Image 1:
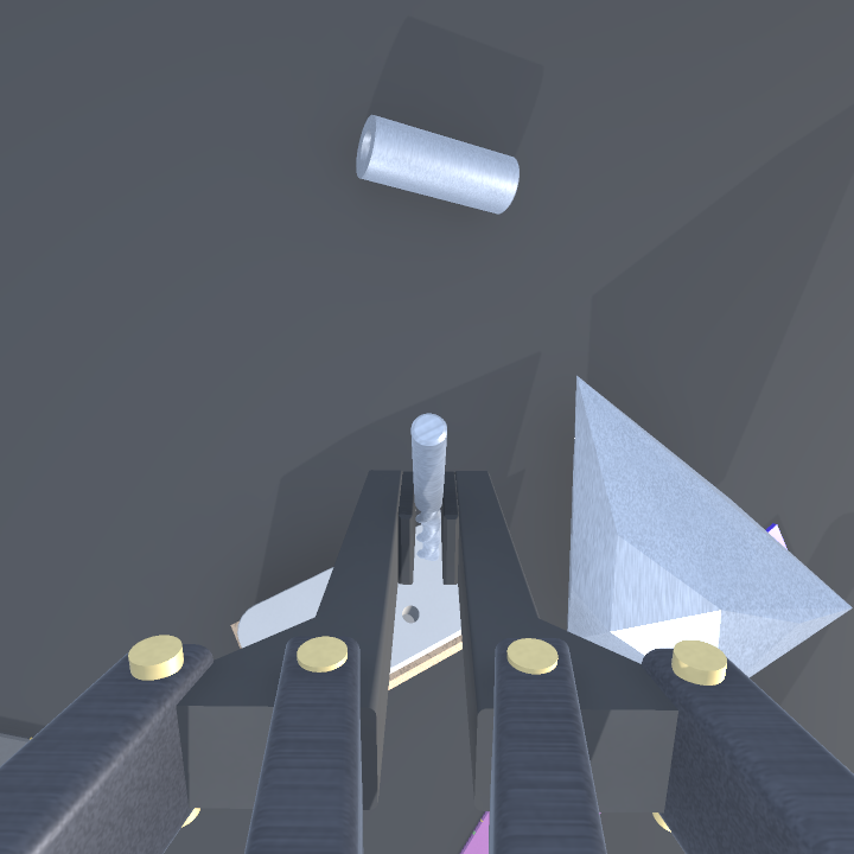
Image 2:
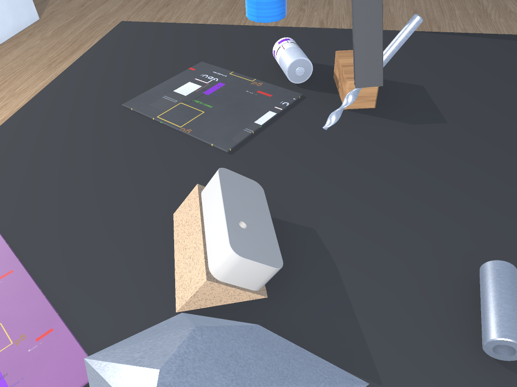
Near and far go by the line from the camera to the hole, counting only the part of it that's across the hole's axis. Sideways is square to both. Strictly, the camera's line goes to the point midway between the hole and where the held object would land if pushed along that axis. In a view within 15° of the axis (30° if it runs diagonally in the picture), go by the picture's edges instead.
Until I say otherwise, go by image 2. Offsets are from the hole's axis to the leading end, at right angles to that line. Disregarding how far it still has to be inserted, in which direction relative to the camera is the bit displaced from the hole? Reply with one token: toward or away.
away
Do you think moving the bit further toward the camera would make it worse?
No
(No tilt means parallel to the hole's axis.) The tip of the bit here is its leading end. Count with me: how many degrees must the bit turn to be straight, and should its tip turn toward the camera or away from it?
7 degrees, away from the camera.
